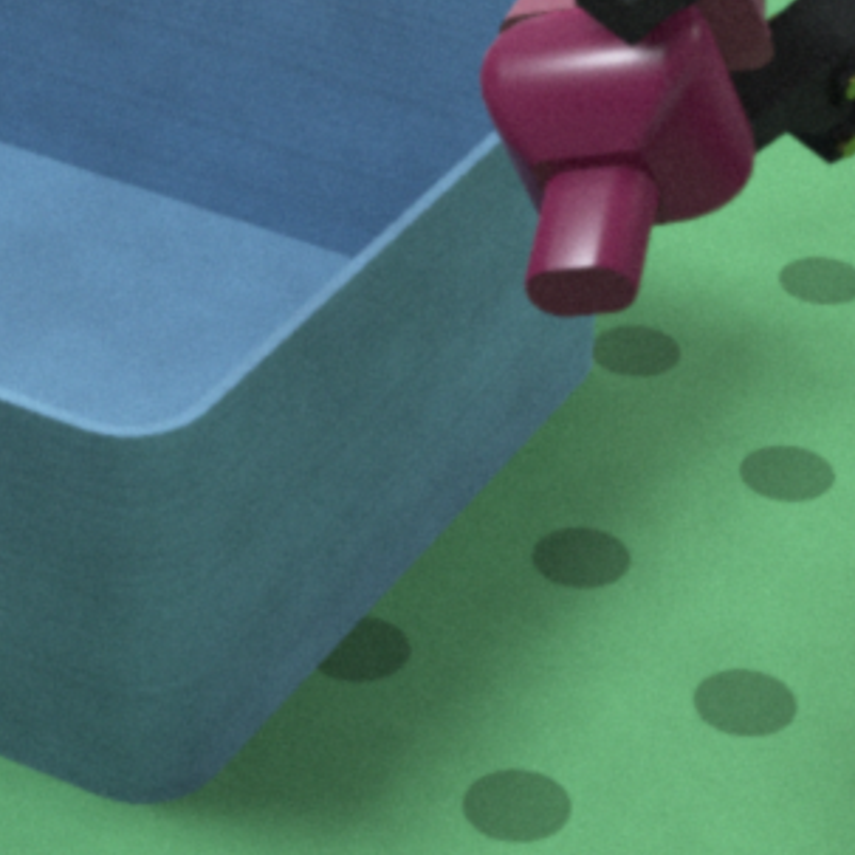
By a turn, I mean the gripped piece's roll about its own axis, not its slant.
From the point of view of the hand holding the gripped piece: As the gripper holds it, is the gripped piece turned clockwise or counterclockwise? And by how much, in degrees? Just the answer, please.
Clockwise, 18°

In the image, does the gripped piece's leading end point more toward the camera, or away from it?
Toward

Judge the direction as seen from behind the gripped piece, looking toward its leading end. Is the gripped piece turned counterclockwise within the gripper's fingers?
No
